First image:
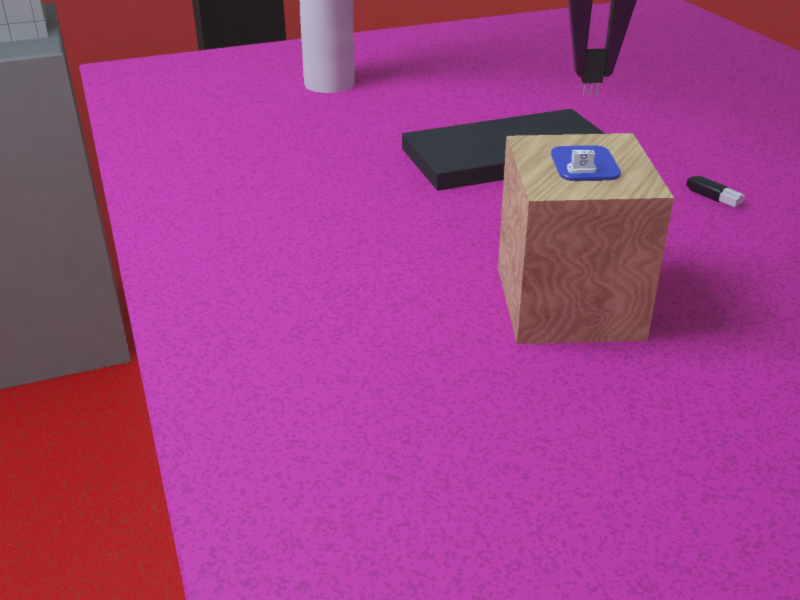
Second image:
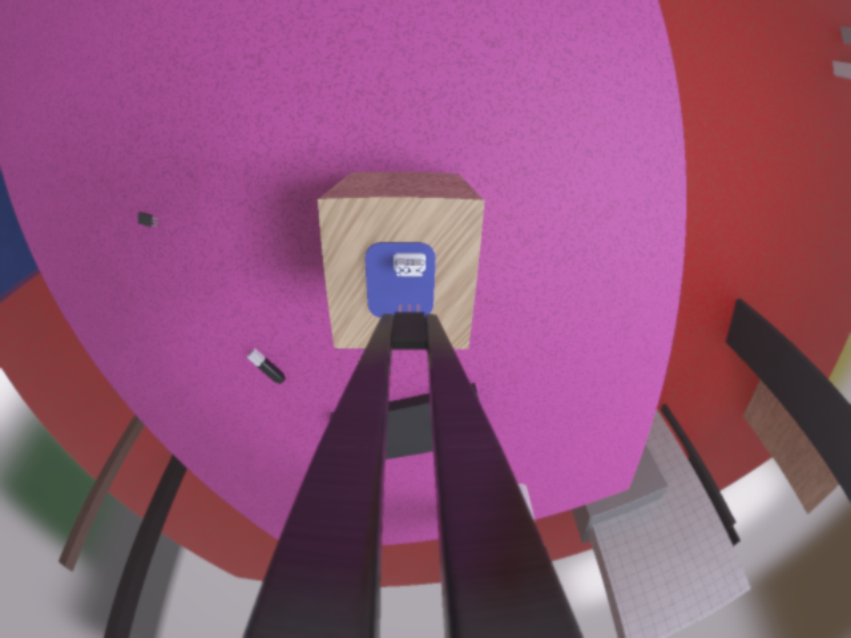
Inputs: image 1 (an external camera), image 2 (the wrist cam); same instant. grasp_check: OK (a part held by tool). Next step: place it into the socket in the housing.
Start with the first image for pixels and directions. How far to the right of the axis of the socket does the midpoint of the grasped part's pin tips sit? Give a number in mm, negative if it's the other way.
0
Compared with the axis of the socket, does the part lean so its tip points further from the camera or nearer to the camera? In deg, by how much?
0 degrees
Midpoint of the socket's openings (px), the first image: (583, 151)
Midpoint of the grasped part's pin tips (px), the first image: (590, 96)
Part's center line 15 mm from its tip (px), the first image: (593, 71)
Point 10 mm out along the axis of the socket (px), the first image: (585, 136)
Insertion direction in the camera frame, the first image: [0.01, 0.83, 0.56]
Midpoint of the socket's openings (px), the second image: (409, 270)
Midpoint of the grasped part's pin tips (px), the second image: (409, 305)
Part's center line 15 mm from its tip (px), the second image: (409, 325)
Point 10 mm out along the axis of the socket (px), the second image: (409, 279)
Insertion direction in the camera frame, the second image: [-0.04, -0.53, 0.85]
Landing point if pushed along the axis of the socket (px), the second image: (409, 270)
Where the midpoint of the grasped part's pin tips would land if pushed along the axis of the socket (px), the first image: (583, 151)
